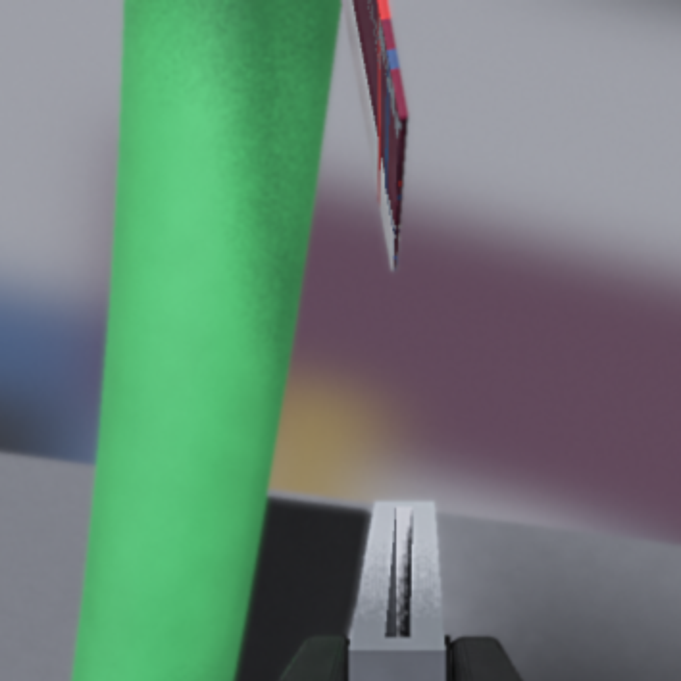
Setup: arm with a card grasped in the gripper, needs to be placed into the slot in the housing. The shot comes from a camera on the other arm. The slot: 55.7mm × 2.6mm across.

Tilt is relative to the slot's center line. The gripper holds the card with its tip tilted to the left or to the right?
The tip is tilted to the right.
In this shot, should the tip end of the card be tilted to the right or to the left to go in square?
It should be tilted to the left.
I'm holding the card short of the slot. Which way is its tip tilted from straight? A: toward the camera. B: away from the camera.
A
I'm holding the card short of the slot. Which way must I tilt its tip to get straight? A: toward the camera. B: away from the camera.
B
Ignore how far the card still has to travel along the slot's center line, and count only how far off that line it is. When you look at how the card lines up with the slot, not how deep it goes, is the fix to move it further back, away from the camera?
No
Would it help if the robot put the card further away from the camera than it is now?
No
